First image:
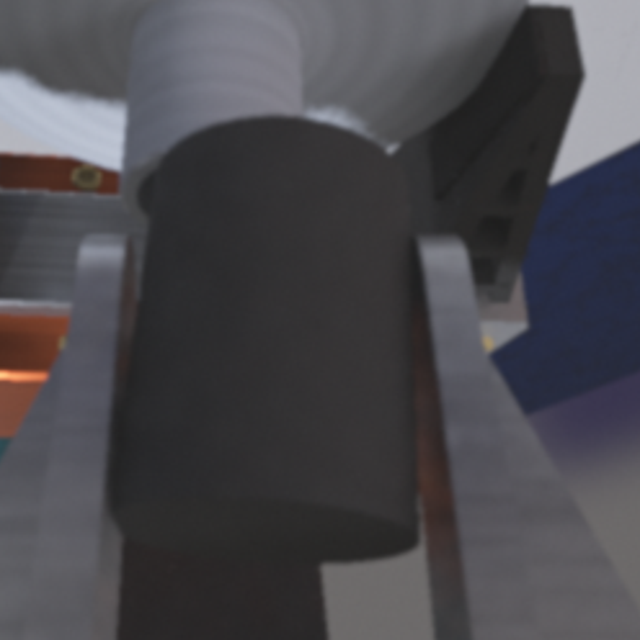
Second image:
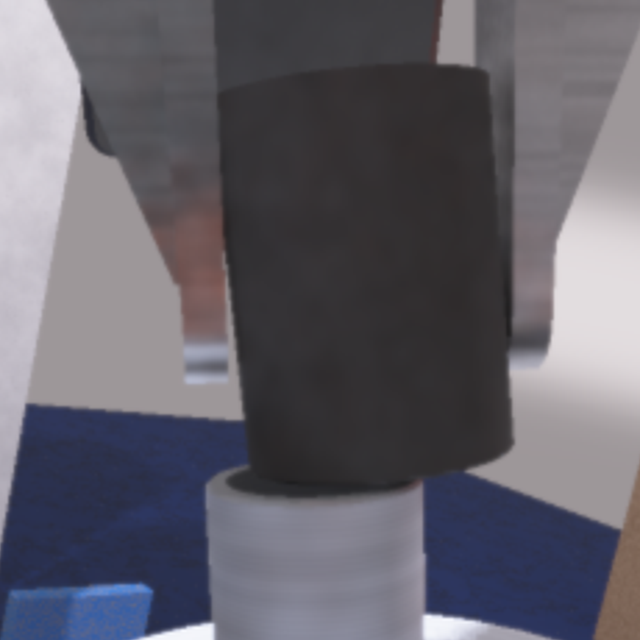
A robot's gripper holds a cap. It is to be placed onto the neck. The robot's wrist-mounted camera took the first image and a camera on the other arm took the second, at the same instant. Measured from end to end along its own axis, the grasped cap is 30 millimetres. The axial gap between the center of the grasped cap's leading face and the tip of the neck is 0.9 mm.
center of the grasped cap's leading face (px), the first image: (280, 189)
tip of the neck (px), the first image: (213, 200)
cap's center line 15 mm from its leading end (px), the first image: (272, 346)
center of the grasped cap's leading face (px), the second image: (381, 455)
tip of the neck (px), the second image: (314, 477)
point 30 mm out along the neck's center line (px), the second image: (301, 89)
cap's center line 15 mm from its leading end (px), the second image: (364, 275)
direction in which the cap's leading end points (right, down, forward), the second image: [0.09, 0.98, 0.16]
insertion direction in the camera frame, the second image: [0.03, 0.99, 0.16]
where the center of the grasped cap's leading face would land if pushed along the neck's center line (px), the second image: (381, 465)
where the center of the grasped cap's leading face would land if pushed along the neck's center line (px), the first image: (280, 181)

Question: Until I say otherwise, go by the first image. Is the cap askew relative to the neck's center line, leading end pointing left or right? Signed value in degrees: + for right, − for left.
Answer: 3.9

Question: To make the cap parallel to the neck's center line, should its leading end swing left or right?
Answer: left

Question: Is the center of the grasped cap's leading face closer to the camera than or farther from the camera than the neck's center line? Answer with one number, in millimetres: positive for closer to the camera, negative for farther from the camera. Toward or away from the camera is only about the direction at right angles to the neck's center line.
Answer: 3

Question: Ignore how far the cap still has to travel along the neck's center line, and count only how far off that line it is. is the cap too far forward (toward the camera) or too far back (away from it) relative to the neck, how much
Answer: too far forward, 3 mm

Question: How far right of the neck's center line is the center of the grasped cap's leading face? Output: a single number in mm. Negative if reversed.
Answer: 6

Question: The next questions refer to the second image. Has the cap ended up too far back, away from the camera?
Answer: Yes

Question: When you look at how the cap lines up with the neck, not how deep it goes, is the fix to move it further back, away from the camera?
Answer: No
